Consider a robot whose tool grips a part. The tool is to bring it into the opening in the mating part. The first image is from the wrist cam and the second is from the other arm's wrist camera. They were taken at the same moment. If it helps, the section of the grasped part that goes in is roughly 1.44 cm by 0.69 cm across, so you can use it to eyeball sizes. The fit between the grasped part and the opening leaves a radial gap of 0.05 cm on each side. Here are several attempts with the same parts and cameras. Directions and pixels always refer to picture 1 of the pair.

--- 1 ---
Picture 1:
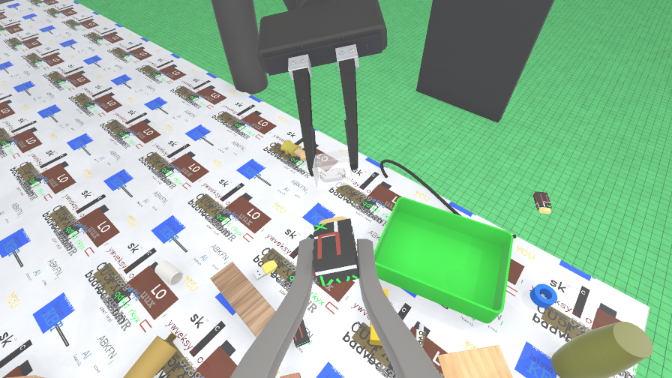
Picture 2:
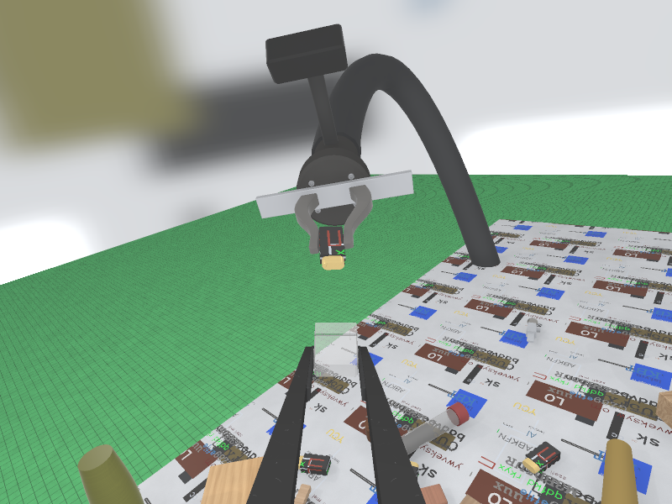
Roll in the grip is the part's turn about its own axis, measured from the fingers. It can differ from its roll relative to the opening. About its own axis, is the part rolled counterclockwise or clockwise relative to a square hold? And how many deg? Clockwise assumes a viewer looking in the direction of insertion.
12 degrees counterclockwise
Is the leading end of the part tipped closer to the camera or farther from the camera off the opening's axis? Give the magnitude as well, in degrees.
1 degree farther
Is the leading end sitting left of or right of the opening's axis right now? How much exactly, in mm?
2.0 mm right
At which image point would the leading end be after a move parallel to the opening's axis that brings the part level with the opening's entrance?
(335, 178)

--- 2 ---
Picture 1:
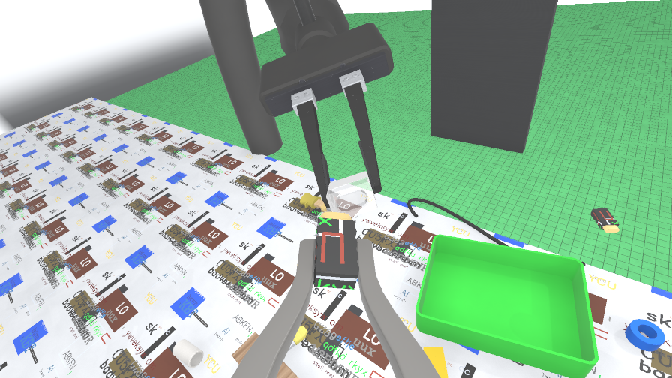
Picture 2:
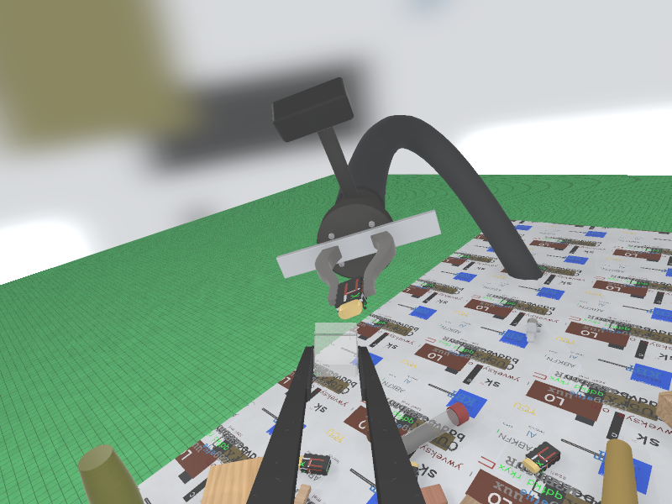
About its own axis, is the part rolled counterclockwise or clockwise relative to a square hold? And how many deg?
7 degrees clockwise
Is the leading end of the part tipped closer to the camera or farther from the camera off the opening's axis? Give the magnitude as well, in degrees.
22 degrees closer
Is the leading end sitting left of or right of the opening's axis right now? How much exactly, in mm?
7.1 mm left
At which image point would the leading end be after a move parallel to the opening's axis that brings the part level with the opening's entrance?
(337, 208)

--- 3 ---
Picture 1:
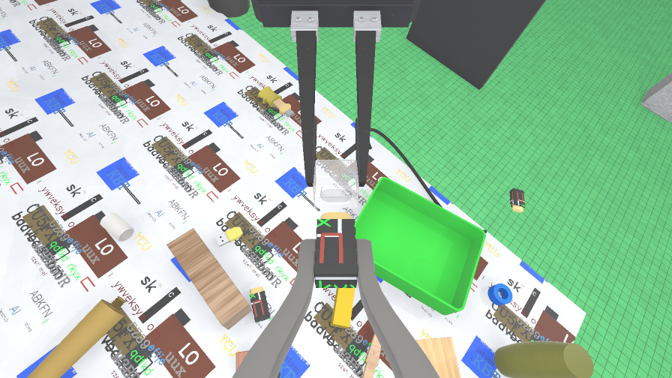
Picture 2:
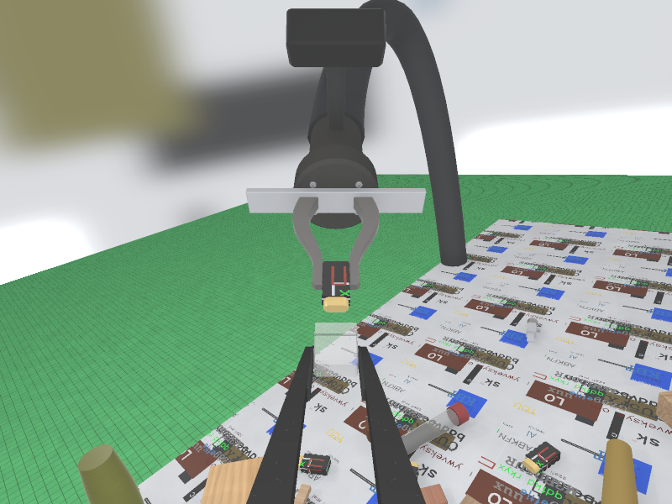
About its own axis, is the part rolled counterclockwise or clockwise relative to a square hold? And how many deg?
0 degrees
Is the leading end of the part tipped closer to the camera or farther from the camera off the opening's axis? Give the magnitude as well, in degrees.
0 degrees
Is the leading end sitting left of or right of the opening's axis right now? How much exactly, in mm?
0.0 mm
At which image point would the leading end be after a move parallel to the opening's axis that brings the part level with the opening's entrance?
(336, 197)
